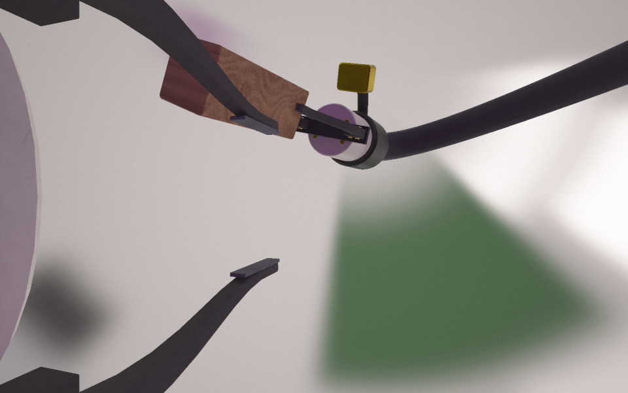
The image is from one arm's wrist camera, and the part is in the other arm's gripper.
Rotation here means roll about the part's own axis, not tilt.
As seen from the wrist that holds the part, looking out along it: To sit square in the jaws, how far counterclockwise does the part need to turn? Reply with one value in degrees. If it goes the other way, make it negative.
-9.5
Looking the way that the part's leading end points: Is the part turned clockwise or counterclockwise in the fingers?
counterclockwise
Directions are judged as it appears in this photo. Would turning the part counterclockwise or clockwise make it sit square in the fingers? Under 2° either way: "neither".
counterclockwise
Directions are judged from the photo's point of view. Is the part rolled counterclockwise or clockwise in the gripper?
clockwise
